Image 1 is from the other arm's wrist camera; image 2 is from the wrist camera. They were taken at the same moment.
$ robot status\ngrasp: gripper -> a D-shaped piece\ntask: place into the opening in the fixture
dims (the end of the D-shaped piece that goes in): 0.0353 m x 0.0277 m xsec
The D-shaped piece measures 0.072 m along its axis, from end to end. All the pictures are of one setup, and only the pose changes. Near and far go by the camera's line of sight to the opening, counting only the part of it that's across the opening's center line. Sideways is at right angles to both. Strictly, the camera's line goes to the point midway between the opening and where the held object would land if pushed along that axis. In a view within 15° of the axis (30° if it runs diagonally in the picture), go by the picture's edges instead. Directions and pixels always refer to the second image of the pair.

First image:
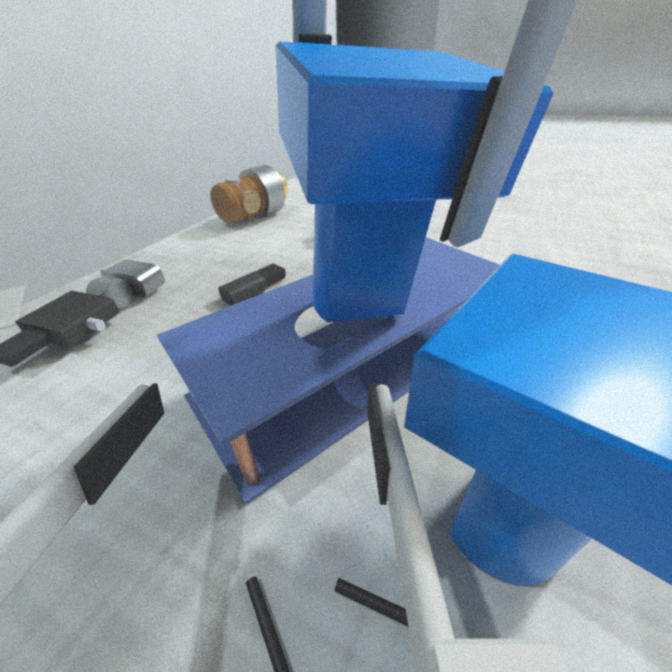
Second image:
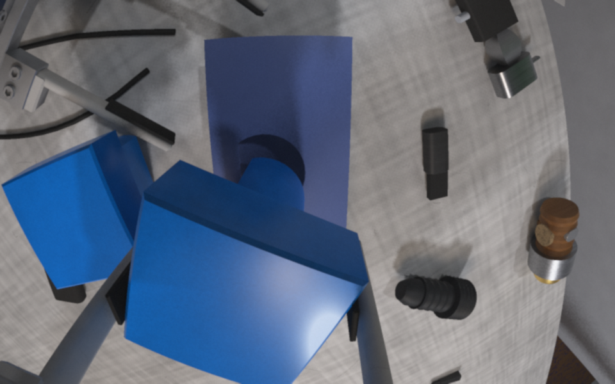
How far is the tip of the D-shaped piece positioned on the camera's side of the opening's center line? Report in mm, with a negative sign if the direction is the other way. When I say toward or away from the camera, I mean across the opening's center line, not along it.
-7.9

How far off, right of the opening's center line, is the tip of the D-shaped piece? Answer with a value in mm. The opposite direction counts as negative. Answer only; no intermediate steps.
-1.1

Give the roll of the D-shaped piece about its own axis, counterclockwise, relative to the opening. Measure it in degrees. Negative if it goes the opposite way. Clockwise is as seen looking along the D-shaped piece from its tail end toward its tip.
-24.6

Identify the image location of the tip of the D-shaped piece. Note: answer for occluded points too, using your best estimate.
(262, 196)

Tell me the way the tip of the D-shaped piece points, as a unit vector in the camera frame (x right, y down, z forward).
[0.00, -0.39, 0.92]

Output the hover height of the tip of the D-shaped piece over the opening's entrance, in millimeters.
5.0 mm

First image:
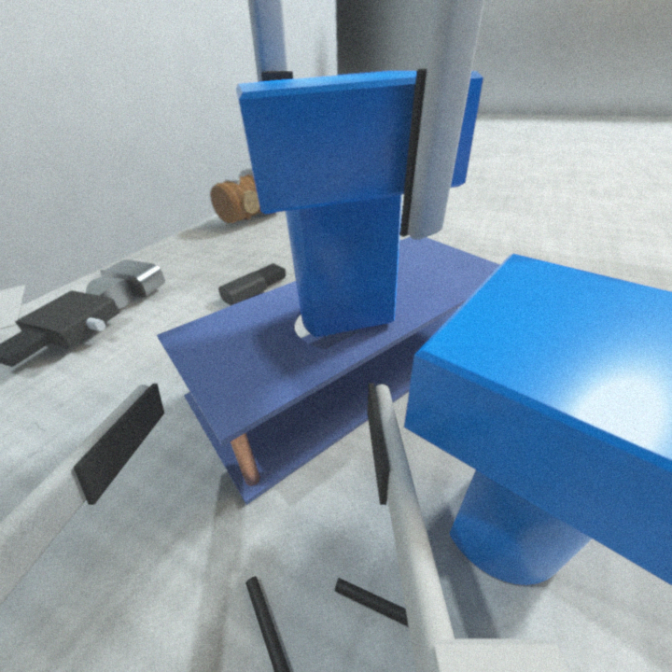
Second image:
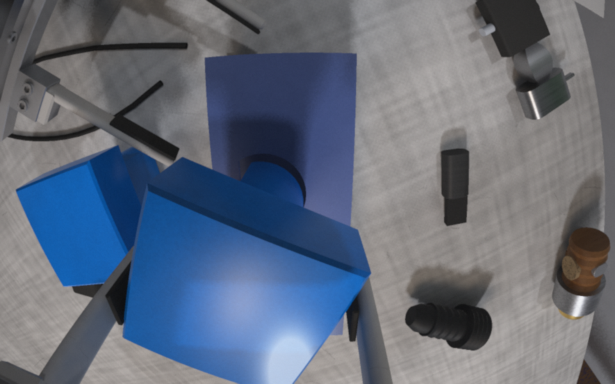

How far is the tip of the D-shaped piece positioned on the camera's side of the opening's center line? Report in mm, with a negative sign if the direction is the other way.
-3.0

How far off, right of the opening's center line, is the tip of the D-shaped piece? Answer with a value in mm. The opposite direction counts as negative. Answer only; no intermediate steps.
-0.1

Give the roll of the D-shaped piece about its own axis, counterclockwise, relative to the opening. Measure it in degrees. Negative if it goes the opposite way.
-24.5

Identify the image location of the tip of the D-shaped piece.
(261, 201)

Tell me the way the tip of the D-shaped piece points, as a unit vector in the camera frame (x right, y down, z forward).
[-0.01, -0.35, 0.94]

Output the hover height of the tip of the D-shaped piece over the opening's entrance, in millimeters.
1.1 mm

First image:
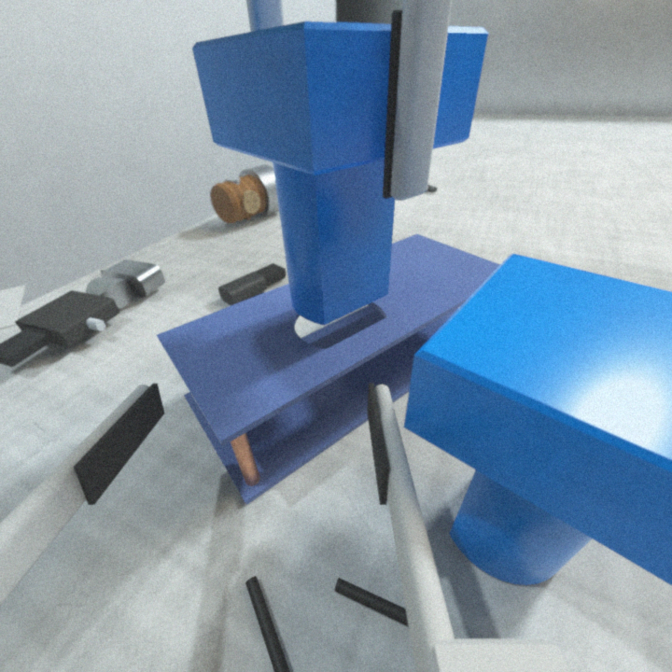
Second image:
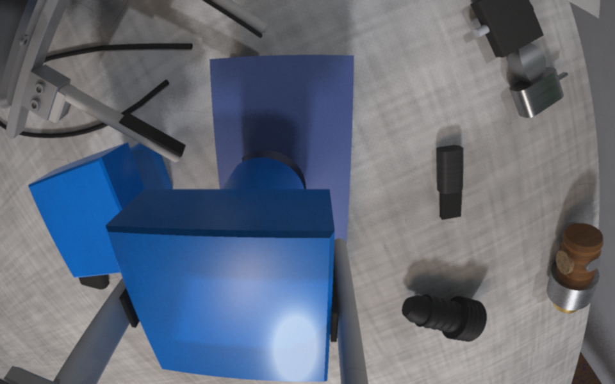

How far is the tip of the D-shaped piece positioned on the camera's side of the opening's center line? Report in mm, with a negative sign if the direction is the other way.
0.0

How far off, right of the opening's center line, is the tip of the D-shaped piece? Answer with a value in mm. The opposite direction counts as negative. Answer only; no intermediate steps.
0.0

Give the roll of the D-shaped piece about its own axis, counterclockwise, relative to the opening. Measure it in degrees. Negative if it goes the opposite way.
0.0

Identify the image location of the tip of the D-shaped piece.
(263, 196)

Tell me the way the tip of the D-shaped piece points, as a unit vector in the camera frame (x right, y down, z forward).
[0.00, -0.39, 0.92]

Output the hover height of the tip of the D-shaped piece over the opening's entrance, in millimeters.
9.2 mm

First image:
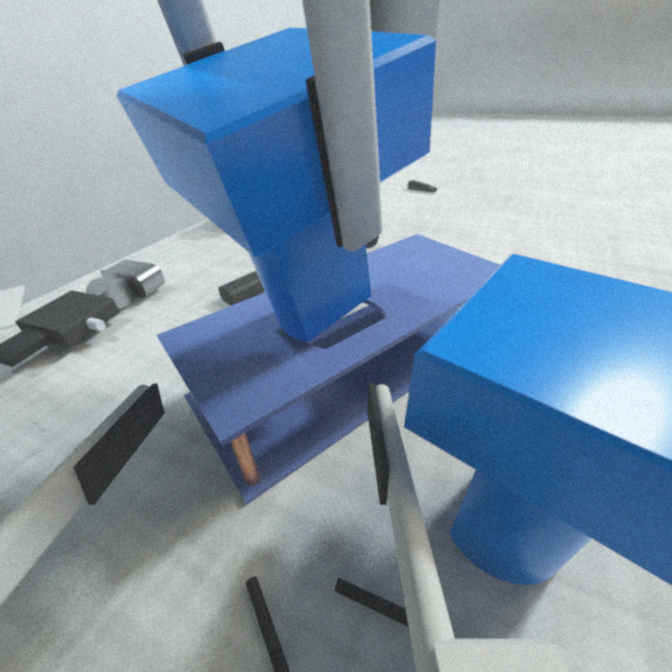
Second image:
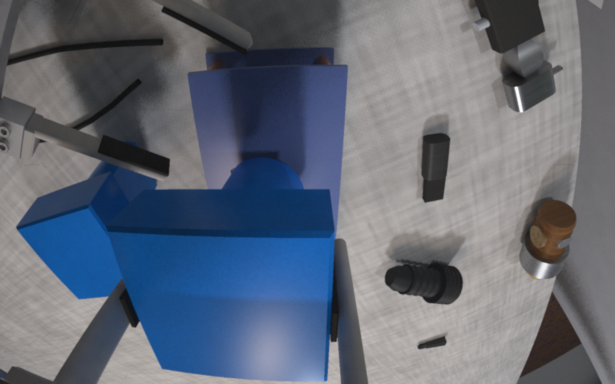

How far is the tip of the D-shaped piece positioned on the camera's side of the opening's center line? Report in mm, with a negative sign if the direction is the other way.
+5.2

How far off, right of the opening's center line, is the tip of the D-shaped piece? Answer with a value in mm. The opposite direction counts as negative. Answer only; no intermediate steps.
+2.8

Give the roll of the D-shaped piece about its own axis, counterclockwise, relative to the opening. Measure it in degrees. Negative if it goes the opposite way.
0.0

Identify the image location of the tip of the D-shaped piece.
(263, 196)

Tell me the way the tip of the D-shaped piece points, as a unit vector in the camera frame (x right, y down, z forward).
[0.00, -0.39, 0.92]

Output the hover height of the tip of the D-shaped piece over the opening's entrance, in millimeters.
6.6 mm
